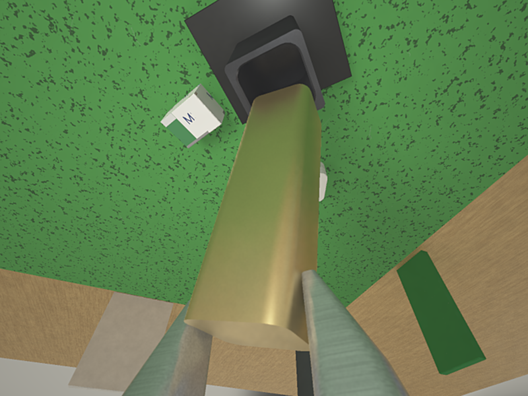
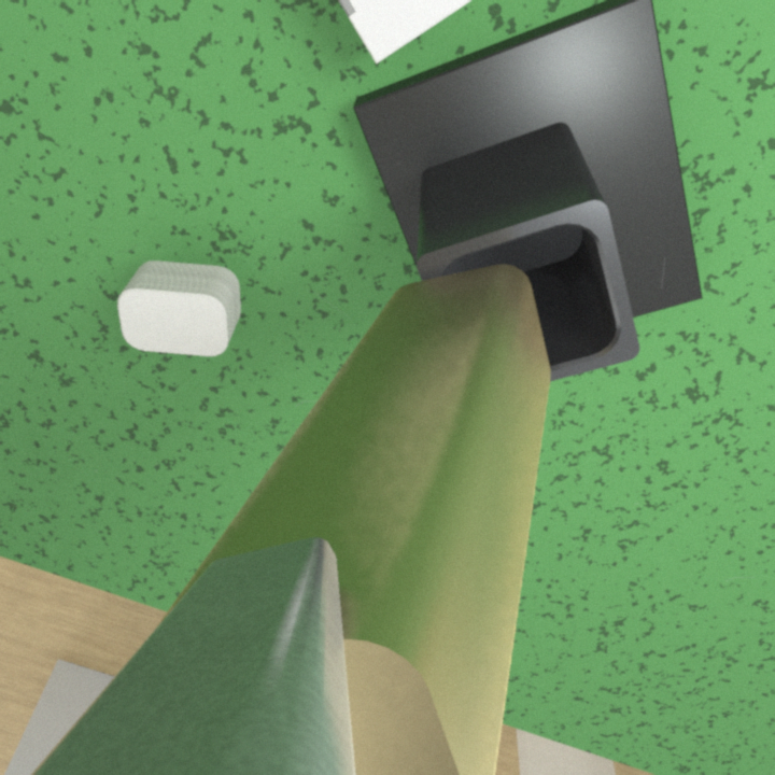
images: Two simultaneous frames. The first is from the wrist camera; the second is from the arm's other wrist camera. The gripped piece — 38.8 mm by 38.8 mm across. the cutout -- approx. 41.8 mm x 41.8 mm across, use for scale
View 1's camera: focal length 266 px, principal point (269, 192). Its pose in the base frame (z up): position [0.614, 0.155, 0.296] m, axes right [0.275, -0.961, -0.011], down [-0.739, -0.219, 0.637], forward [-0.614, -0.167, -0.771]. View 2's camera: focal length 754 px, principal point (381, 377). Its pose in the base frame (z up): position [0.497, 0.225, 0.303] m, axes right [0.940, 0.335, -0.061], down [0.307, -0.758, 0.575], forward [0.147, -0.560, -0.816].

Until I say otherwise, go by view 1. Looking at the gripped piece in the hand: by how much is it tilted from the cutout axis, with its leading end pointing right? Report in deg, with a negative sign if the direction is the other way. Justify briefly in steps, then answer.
Leading end at (287, 116)
50 mm back along its center line: (278, 170)
If it were straight, that would be at (291, 156)
The difference has a component of 14.3 px left
At about 1.88 px/mm, that's 14.3 / 1.88 = 7.6 mm
Its tail end leans asin(7.6 / 50) = 9° that way, so its leading end points right
So: 9

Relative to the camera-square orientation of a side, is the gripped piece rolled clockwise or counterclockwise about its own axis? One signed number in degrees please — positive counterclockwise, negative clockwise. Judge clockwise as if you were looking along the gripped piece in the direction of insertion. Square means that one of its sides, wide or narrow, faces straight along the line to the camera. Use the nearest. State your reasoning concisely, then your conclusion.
Across its leading end, its midline runs from (261, 123) to (316, 108)
Square to the camera, that would run from (258, 111) to (316, 120)
So it's rolled about 28° counterclockwise
So: 28

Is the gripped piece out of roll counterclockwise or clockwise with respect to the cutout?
Clockwise

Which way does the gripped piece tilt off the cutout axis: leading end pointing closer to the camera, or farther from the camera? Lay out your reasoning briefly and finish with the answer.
Leading end at (287, 116)
50 mm back along its center line: (278, 170)
If it were straight, that would be at (291, 156)
The difference has a component of 15.0 px farther from the camera
At about 1.58 px/mm, that's 15.0 / 1.58 = 9.5 mm
Its tail end leans asin(9.5 / 50) = 11° that way, so its leading end points closer to the camera
So: Closer

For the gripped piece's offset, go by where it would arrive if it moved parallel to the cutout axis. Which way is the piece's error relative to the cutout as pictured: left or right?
Right

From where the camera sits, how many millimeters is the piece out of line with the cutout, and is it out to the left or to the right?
5.8 mm, to the right

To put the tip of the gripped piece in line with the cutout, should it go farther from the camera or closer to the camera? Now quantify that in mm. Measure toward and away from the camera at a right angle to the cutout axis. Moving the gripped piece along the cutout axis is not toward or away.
16.8 mm closer

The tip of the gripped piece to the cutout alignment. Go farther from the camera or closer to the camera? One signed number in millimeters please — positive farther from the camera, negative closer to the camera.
-16.8

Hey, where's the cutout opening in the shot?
(276, 87)

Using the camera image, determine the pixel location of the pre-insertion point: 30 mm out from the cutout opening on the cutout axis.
(277, 105)

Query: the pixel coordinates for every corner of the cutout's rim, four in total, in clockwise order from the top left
(232, 70), (295, 38), (317, 103), (261, 127)

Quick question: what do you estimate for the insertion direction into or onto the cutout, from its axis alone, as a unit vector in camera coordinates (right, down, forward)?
[0.01, -0.64, 0.77]

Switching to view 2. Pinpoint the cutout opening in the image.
(531, 309)

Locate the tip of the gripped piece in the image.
(470, 340)

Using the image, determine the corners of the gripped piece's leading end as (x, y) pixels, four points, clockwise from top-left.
(384, 288), (524, 258), (555, 392), (422, 412)

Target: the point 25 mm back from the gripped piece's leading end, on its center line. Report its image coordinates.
(454, 380)

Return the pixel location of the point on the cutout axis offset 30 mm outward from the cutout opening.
(543, 371)

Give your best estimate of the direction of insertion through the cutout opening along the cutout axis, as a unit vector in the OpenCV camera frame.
[0.06, -0.58, 0.82]

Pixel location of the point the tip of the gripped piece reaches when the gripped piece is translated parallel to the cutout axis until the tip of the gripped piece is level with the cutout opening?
(469, 327)

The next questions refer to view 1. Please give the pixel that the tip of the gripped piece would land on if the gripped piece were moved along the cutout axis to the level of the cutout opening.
(287, 111)

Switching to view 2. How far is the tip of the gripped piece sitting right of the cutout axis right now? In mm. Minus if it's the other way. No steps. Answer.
-17.5

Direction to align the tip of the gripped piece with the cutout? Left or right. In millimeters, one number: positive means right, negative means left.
17.5
